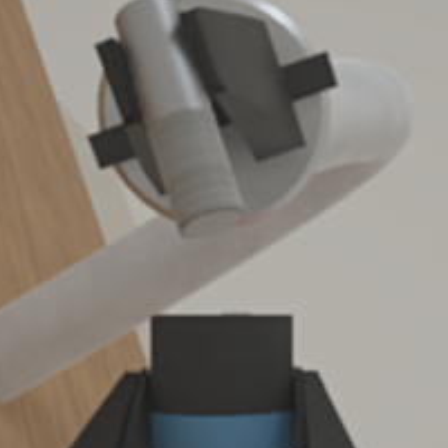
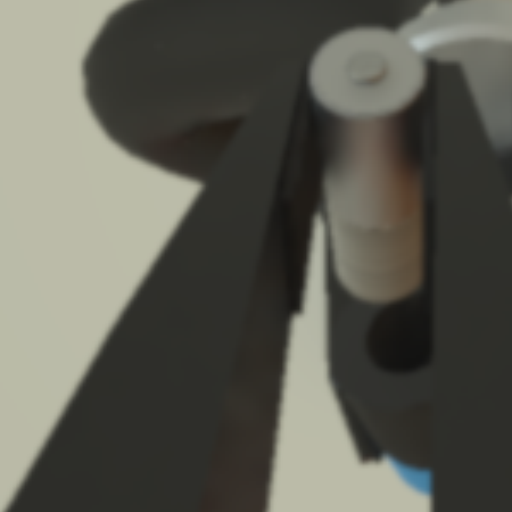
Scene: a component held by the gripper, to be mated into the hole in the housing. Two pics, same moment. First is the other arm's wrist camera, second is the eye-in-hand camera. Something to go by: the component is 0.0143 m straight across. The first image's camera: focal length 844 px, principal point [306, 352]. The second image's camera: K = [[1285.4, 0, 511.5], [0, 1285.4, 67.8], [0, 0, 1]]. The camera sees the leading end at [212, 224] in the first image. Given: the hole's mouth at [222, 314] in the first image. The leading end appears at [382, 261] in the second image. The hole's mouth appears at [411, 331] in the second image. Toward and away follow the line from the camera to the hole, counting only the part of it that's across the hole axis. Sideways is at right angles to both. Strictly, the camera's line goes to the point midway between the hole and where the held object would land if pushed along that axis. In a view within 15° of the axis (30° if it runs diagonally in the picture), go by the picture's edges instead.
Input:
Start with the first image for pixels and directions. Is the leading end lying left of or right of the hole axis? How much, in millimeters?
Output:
left, 1.7 mm
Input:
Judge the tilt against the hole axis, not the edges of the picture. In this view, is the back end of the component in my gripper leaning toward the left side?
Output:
Yes
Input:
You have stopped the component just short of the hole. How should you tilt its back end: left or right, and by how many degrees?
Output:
Right, 16°
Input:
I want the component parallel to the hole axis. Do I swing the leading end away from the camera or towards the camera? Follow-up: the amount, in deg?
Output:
away, 14°
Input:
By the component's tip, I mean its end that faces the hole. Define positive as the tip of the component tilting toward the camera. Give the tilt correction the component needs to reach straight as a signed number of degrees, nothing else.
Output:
-14
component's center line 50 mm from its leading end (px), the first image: [146, 15]
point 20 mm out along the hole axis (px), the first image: [221, 217]
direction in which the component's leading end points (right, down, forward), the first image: [0.31, 0.93, -0.18]
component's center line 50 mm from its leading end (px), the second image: [367, 71]
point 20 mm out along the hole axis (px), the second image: [368, 258]
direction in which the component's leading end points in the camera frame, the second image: [-0.04, 0.60, 0.80]
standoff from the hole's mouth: 18.6 mm
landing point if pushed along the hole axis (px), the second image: [421, 329]
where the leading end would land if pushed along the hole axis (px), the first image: [213, 315]
